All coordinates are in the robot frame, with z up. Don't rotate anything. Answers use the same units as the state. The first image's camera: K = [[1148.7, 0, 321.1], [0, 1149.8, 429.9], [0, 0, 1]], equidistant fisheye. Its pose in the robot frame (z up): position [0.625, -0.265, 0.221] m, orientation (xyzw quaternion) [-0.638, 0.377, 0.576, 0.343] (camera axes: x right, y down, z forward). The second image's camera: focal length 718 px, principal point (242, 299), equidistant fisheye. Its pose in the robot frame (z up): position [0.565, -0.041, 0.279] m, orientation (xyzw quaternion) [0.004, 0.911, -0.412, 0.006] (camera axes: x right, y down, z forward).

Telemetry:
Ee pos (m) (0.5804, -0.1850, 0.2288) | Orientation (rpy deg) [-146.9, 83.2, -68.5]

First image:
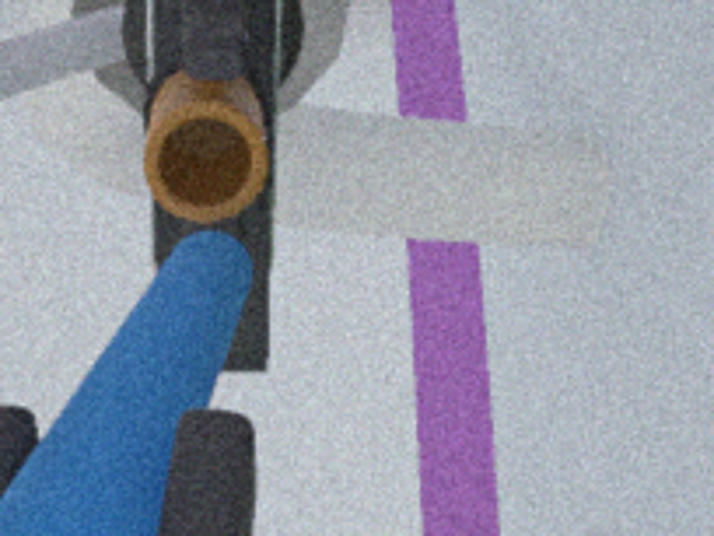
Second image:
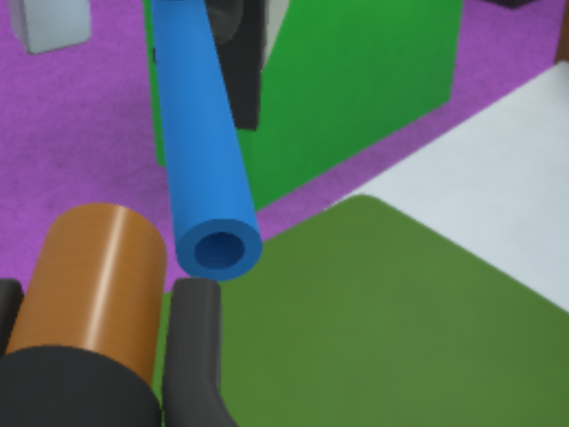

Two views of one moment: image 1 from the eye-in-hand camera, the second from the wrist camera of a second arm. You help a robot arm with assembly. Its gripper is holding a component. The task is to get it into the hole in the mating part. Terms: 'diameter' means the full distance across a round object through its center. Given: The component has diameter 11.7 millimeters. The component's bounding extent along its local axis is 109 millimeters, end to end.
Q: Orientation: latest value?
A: [-146.9, 83.2, -68.5]
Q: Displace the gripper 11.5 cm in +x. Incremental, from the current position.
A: (0.1150, 0.0000, 0.0000)
